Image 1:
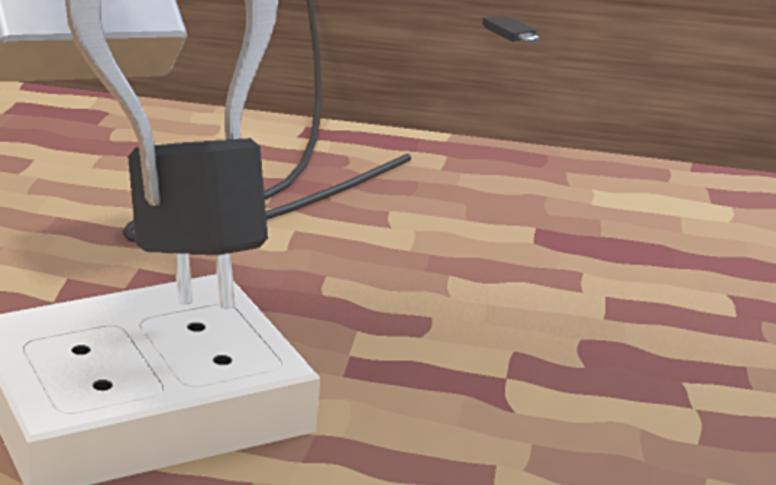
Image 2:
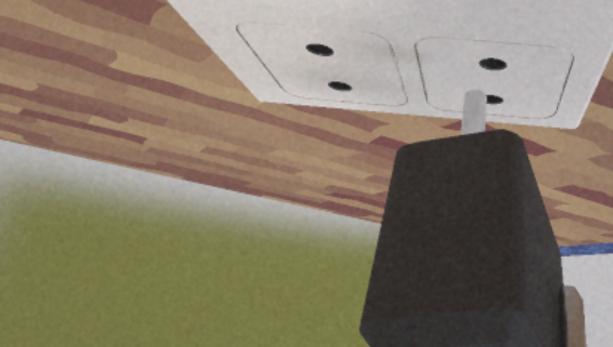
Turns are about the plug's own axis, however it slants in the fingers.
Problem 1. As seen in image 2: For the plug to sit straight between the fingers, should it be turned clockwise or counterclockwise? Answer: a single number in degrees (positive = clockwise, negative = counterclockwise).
+17
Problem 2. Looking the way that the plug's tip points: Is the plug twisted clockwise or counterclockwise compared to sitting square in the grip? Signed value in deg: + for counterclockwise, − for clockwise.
+17
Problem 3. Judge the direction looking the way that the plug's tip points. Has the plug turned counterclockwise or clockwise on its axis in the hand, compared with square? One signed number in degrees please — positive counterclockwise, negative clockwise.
+17
